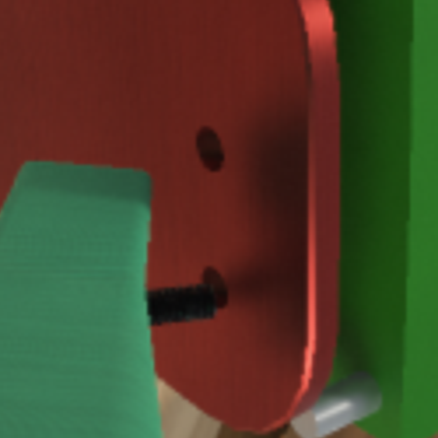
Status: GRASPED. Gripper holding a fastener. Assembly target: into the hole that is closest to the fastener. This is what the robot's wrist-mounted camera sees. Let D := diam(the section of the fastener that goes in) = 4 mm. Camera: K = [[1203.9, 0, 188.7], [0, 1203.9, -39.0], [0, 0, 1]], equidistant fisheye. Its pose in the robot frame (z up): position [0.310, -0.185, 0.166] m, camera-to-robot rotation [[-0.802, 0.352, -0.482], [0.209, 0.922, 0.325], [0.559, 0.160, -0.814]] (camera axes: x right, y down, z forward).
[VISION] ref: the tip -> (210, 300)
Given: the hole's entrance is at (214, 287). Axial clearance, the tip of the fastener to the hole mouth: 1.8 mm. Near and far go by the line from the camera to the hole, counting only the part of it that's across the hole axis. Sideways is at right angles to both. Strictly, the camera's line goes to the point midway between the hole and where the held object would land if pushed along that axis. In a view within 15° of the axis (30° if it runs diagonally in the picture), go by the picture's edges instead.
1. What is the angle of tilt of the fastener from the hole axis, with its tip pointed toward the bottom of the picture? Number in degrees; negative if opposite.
+12.3
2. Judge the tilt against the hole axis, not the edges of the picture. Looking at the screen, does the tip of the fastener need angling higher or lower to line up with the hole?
Higher
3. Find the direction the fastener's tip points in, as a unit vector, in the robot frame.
[-0.93, 0.33, 0.18]
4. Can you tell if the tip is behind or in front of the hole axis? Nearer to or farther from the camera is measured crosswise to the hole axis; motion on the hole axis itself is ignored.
in front
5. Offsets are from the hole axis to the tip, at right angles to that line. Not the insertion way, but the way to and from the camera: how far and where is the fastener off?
1 mm too close to the camera
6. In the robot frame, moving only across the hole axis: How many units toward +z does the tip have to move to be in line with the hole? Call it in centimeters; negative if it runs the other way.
-0.2
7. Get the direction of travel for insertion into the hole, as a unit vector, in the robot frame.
[-0.98, 0.21, 0.00]
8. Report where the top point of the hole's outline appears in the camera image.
(206, 266)
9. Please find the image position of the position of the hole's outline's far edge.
(204, 291)
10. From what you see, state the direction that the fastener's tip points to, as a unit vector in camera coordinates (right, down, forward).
[0.91, 0.01, 0.40]
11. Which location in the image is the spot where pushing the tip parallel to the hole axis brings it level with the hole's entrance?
(223, 296)
